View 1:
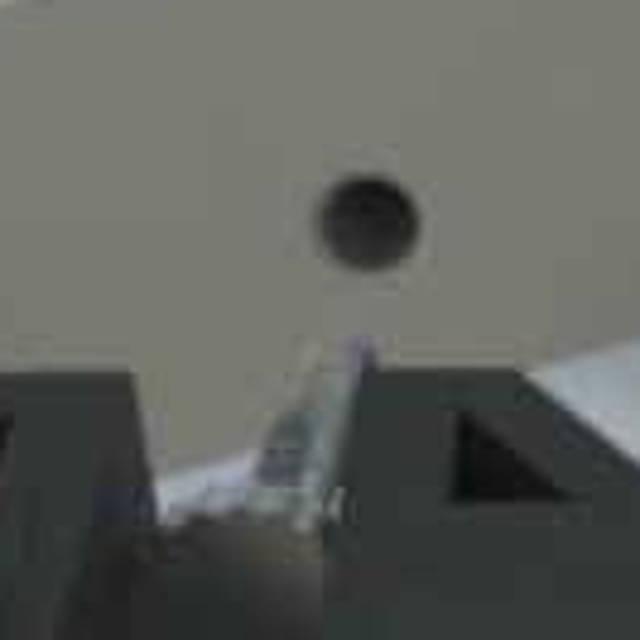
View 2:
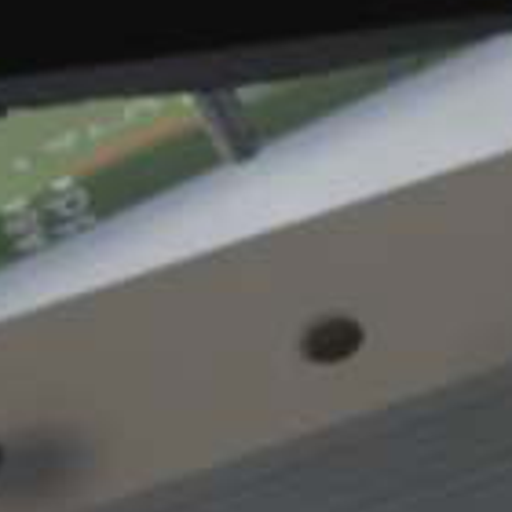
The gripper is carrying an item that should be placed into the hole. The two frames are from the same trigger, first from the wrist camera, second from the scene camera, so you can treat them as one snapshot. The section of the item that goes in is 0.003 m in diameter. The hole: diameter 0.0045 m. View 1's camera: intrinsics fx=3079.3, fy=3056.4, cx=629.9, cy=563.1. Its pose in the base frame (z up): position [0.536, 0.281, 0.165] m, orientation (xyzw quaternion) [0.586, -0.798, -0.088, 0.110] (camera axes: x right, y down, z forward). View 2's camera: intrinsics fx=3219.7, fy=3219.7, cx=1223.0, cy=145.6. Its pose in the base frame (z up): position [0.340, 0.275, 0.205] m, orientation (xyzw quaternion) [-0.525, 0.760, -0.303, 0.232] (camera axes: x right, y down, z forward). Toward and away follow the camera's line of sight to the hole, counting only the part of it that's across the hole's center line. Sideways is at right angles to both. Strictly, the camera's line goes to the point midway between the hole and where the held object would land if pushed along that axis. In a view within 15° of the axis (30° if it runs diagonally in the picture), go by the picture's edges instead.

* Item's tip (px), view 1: (342,362)
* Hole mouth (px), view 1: (369,226)
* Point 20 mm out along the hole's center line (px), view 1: (323,323)
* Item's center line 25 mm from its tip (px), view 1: (251,590)
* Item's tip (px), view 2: (243,150)
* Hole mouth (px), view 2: (332,336)
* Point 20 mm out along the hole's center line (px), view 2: (242,155)
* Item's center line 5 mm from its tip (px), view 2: (217,103)
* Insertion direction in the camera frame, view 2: [0.12, 0.68, 0.72]
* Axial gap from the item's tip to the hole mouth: 22 mm
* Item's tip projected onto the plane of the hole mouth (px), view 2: (341,347)
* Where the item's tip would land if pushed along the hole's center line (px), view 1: (389,252)

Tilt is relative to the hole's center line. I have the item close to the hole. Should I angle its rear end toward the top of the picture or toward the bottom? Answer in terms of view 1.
Top

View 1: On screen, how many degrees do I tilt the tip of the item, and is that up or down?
3.0°, down
